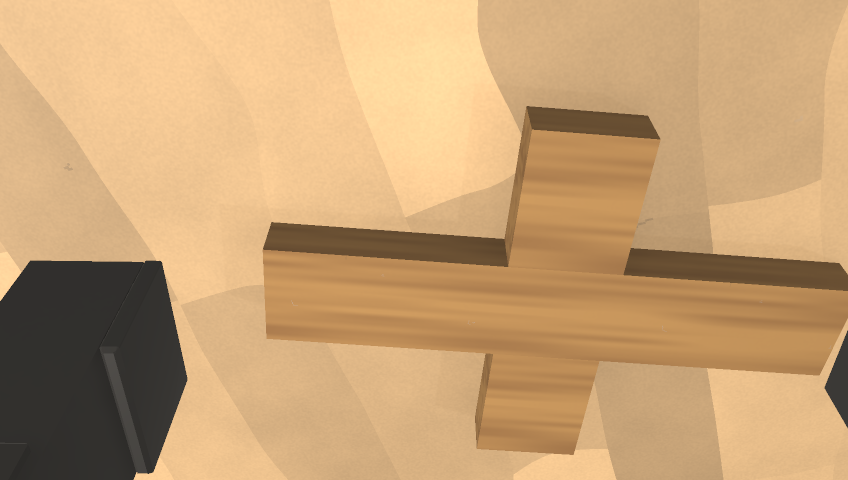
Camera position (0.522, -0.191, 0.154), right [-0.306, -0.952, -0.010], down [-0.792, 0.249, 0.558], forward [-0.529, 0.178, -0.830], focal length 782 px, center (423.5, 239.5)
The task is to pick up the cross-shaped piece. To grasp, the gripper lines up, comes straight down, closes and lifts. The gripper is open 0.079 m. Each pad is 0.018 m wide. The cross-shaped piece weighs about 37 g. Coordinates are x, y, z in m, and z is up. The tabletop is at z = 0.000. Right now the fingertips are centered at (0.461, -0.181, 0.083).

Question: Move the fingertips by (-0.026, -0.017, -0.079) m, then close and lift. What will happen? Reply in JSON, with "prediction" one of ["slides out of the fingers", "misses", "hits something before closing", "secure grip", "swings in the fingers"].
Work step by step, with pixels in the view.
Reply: Open fingertips: (405, 155) and (771, 159)
Their height above the table: 0.004 m
Way in: clear.
The fingers overlap it by 0.007 m from their tips.
Width at the pads: 0.027 m
Once gripped, the pads press on it head-on.
Weight: about 37 g
Center of mass: (552, 300), 0.039 m horizontally from the middle of where it's gripped
The pads can hold that.
Answer: {"prediction": "secure grip"}
